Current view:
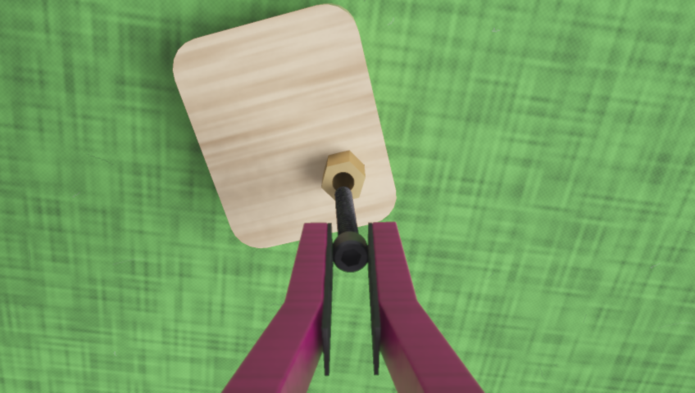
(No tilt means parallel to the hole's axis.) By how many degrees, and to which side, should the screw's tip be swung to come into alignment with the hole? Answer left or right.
3 degrees, right

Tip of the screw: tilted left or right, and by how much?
Left by 3°

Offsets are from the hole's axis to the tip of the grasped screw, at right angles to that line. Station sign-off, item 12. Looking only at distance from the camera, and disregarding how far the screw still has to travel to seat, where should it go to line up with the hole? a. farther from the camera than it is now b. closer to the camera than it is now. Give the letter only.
b

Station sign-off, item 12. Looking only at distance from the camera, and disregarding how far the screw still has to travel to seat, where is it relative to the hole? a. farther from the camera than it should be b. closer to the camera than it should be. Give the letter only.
a

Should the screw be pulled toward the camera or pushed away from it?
pulled
